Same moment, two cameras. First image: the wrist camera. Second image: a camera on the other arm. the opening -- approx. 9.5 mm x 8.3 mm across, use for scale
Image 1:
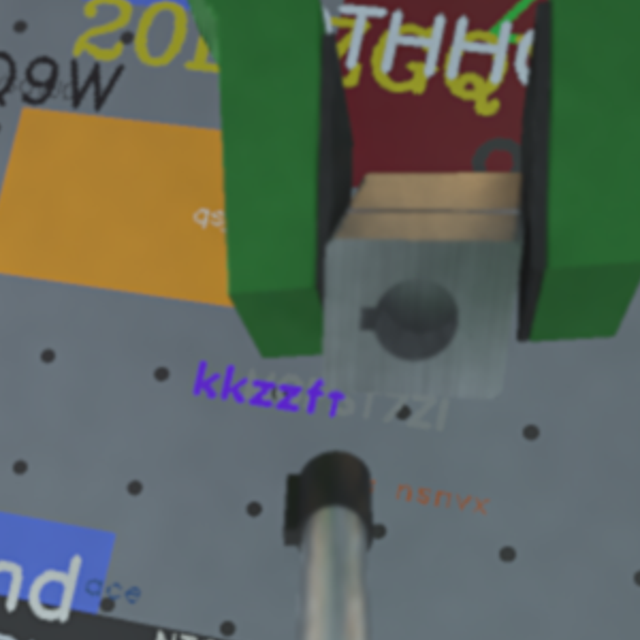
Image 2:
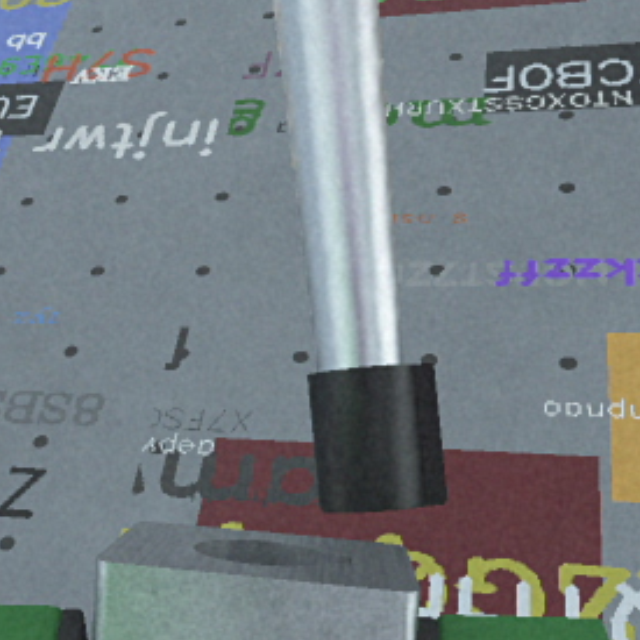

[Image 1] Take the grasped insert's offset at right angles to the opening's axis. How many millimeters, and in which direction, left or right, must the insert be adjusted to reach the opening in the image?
3.0 mm, right
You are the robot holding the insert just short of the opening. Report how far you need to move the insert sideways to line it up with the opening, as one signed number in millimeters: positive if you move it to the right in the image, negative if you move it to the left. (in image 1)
+3.0 mm
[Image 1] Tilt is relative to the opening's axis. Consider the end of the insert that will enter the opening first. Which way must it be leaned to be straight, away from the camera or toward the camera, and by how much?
Away from the camera, 3°
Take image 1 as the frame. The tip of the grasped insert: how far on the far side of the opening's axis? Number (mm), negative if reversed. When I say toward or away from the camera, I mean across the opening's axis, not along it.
18.9
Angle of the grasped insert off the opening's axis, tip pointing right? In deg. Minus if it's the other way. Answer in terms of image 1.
-10
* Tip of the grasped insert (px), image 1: [334, 480]
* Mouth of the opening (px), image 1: [415, 320]
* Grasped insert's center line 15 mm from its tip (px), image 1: [334, 564]
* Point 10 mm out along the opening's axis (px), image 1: [403, 361]
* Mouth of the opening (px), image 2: [260, 552]
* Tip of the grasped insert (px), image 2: [373, 509]
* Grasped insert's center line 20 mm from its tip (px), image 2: [348, 246]
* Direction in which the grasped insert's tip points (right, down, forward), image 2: [0.08, 1.00, -0.05]
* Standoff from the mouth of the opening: 0.8 mm
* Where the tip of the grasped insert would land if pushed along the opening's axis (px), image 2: [372, 520]
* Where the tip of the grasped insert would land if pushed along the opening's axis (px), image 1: [336, 476]
